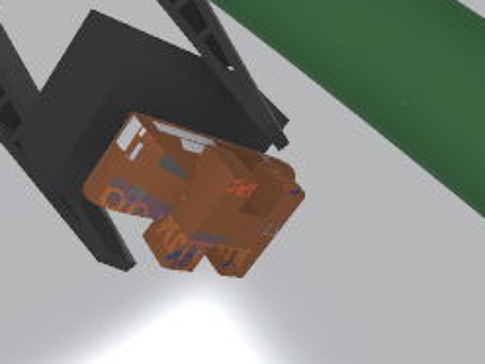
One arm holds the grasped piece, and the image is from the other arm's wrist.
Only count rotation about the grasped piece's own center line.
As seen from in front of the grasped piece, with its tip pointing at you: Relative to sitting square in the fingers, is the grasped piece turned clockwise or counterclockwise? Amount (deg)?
Counterclockwise, 20°
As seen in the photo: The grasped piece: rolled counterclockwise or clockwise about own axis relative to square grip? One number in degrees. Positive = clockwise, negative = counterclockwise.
-20
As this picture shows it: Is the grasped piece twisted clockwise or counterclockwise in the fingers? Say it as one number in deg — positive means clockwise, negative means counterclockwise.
-20
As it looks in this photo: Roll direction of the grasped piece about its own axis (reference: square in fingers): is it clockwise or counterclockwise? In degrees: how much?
Counterclockwise, 20°
